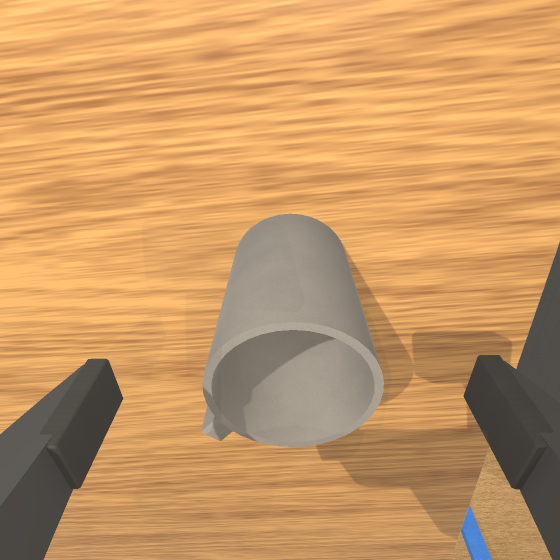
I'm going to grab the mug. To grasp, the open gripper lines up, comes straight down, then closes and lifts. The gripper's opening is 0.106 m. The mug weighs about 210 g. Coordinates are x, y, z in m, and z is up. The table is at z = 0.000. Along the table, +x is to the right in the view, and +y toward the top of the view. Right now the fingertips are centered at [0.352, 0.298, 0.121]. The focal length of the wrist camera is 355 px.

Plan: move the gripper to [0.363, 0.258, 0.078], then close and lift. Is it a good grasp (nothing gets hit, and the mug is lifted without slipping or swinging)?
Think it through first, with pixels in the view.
Open fingertips: [198, 369] and [427, 367]
Their height above the table: 0.078 m
Way in: clear.
The fingers overlap it by 0.022 m from their tips.
Width at the pads: 0.069 m
Once gripped, the pads press on it head-on.
Weight: about 210 g
Center of mass: [283, 315], 0.007 m horizontally from the middle of where it's gripped
The pads can hold that.
Answer: Yes
